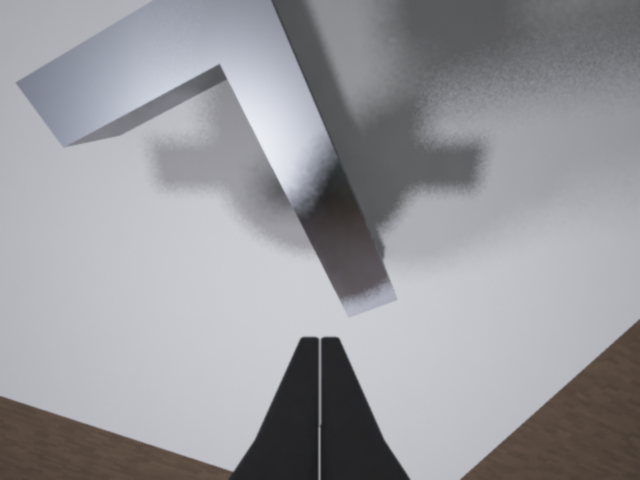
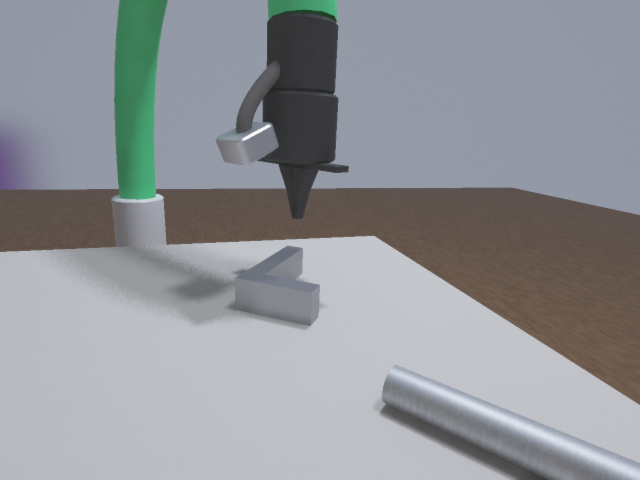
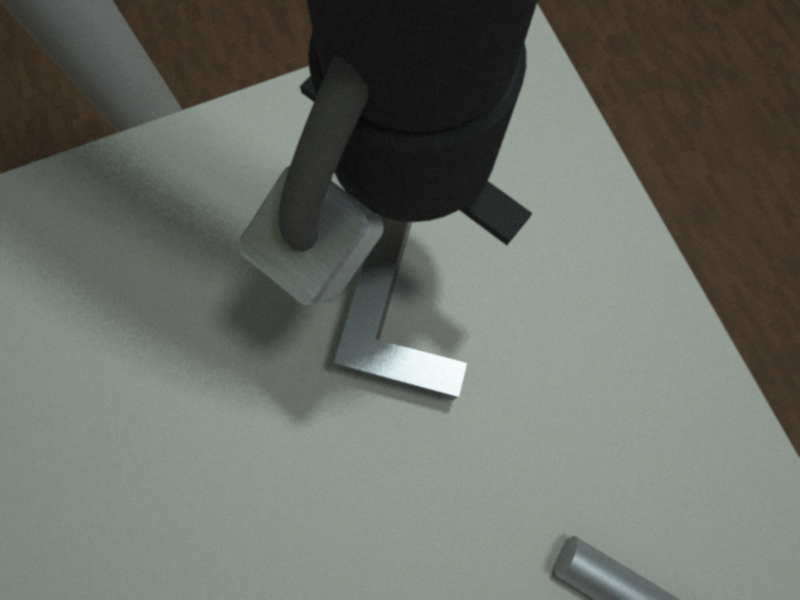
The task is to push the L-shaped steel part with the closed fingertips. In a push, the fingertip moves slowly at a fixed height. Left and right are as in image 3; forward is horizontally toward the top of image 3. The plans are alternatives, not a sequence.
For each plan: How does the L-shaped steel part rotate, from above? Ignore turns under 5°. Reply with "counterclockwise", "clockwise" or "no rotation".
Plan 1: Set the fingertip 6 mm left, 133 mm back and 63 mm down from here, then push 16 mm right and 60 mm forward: counterclockwise
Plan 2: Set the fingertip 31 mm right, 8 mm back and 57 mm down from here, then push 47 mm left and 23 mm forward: counterclockwise
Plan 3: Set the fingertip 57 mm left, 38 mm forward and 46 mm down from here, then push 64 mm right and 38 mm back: clockwise
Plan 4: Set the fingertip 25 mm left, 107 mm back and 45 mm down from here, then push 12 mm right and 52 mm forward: no rotation
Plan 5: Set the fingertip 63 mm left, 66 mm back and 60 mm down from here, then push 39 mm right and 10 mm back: counterclockwise
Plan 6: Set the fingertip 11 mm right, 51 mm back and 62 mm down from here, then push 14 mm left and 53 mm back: clockwise
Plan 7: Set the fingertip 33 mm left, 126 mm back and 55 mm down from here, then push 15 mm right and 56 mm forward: no rotation
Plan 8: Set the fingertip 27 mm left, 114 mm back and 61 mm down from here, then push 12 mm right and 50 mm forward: no rotation
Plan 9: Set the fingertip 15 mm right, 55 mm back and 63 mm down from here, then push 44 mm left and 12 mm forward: no rotation
